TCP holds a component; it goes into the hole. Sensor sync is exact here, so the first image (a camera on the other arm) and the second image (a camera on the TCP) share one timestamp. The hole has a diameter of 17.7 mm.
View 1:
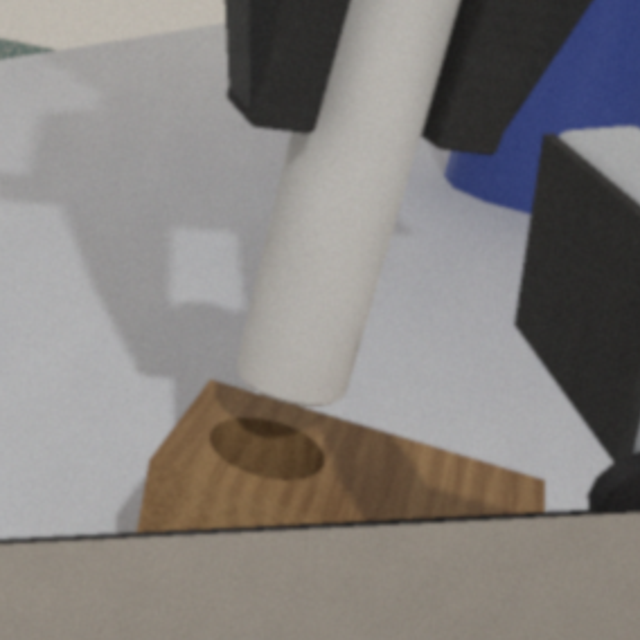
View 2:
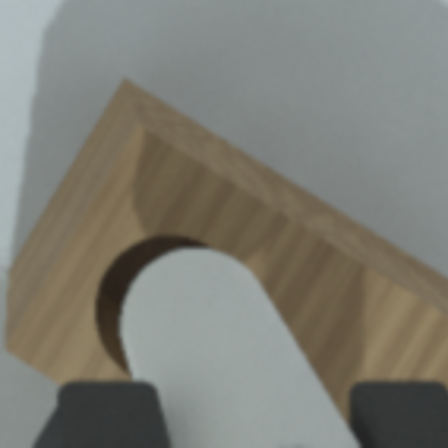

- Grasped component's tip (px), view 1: (289, 382)
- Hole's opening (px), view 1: (266, 447)
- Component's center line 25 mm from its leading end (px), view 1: (330, 224)
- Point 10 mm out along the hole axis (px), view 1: (280, 390)
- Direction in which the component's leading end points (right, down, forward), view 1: [-0.15, 0.91, 0.39]
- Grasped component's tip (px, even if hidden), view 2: (195, 323)
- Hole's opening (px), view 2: (170, 311)
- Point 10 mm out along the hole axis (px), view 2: (177, 339)
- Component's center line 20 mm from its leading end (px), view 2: (221, 382)
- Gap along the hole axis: 10.5 mm
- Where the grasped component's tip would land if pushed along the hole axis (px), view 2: (187, 295)
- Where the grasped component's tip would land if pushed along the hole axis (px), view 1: (275, 441)
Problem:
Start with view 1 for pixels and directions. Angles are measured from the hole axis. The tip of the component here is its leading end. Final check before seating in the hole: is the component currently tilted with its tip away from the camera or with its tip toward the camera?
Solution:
It is tilted with its tip 2° toward the camera.
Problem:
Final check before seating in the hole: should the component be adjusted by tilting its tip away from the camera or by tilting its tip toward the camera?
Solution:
It should be adjusted by tilting its tip 2° away from the camera.
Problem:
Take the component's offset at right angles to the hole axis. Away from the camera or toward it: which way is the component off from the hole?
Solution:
away
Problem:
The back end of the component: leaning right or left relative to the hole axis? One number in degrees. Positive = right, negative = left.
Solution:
1
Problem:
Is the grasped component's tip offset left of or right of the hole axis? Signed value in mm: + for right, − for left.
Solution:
1.1
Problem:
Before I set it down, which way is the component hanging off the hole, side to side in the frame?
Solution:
Right
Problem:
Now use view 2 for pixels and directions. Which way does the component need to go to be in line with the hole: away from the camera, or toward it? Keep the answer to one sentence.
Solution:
It needs to go away from the camera.
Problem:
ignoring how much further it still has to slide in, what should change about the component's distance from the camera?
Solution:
make it farther
